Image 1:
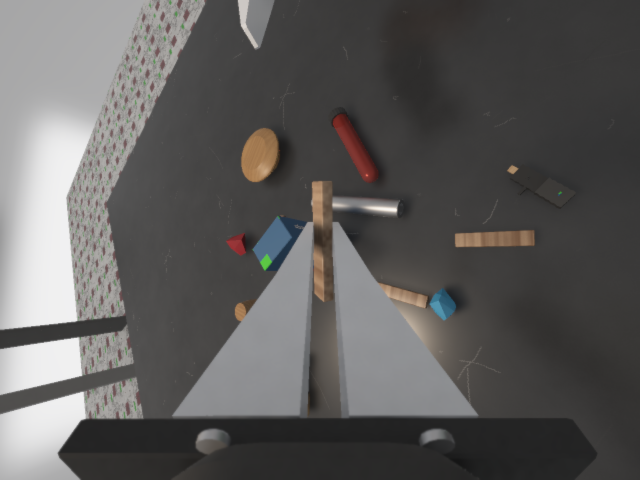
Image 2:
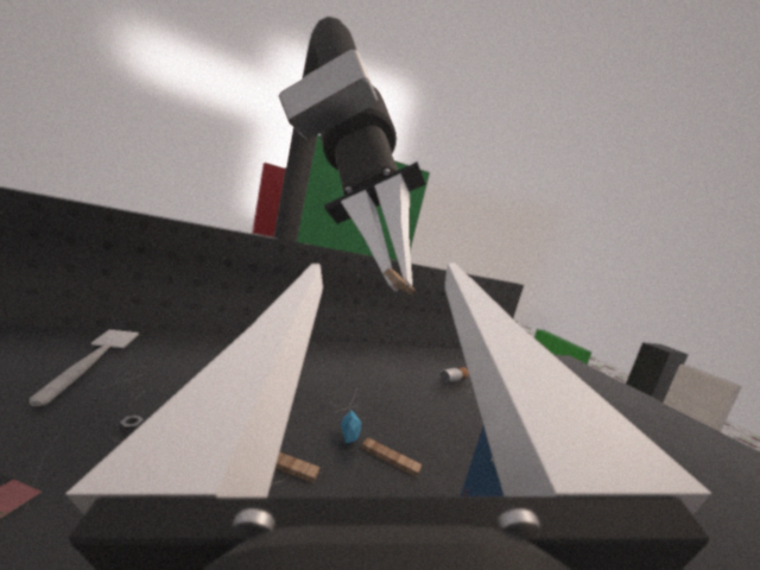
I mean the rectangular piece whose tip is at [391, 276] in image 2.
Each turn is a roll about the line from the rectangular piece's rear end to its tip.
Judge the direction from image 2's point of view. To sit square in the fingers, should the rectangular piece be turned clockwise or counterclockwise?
clockwise
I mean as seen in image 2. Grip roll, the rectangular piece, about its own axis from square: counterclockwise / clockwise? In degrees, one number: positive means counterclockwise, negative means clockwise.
+23
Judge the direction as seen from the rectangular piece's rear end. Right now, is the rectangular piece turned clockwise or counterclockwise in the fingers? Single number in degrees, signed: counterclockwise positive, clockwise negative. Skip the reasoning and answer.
-23
